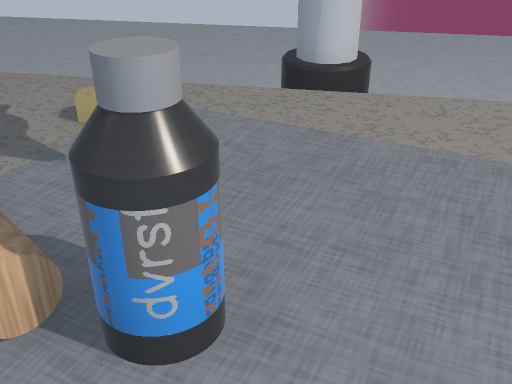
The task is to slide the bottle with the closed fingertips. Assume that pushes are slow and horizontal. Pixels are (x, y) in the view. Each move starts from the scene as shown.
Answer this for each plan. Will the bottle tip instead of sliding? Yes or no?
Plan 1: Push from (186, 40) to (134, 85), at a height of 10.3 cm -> Yes
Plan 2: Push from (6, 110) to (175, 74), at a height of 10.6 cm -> Yes
